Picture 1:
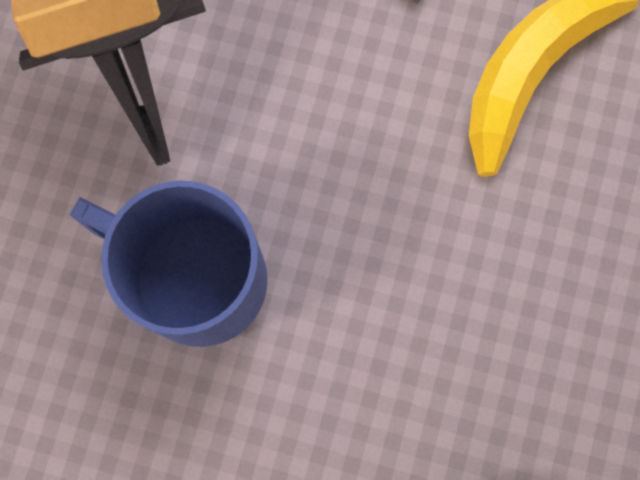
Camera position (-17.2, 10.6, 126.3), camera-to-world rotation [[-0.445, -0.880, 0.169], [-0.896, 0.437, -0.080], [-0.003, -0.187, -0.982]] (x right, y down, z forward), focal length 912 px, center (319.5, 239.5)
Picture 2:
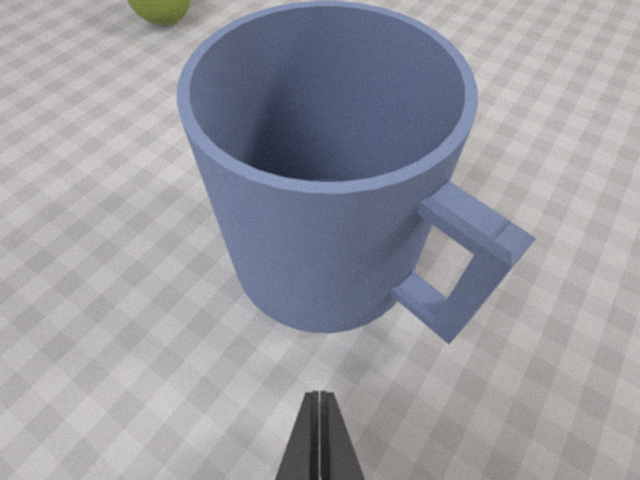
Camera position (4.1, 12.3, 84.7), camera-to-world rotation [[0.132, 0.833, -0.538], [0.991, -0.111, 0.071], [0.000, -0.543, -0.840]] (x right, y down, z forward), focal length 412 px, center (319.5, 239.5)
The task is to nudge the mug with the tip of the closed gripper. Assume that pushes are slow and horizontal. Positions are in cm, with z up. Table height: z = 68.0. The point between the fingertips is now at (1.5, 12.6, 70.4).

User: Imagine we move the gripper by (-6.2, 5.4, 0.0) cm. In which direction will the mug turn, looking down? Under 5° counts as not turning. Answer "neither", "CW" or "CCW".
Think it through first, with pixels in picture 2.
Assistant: The push goes from (319, 410) to (428, 234).
In picture 2, it goes mostly up.
The center of mass is at (335, 203). Projected to the push's height, it's at (334, 225).
The push's line passes right of the center of mass.
Pushing up, right of the center of mass, turns it counterclockwise.
Answer: CCW
